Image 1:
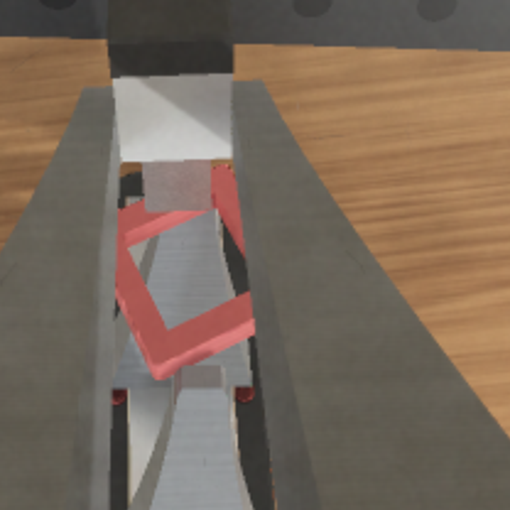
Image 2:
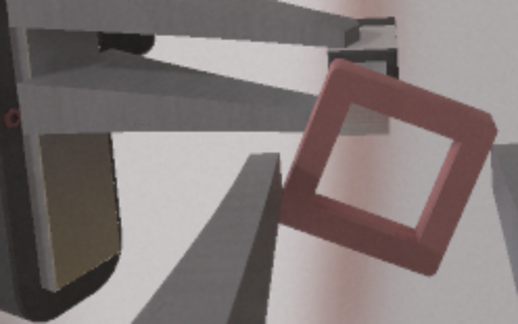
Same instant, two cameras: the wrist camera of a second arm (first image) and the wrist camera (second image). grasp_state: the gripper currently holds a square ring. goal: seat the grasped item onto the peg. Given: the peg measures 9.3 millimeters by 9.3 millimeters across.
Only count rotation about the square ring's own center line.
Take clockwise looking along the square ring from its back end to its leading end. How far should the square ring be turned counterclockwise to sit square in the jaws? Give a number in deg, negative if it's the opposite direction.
24
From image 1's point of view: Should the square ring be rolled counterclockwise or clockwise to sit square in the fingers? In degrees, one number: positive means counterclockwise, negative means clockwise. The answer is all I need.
-24
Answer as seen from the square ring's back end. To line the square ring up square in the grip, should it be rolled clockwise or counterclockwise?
Counterclockwise
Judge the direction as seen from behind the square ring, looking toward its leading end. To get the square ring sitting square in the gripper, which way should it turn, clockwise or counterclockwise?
Counterclockwise
